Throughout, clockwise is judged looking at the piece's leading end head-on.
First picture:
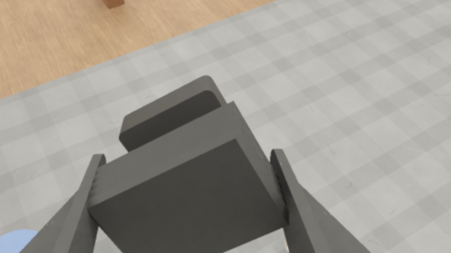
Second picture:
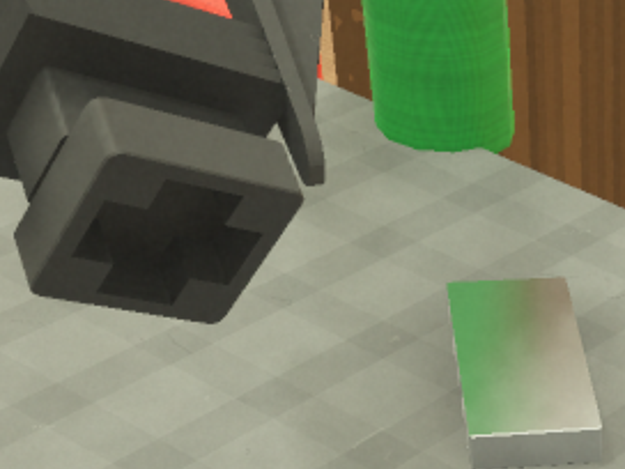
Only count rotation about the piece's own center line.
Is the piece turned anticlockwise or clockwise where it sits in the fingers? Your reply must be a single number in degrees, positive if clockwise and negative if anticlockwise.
28.4
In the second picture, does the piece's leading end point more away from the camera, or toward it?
toward
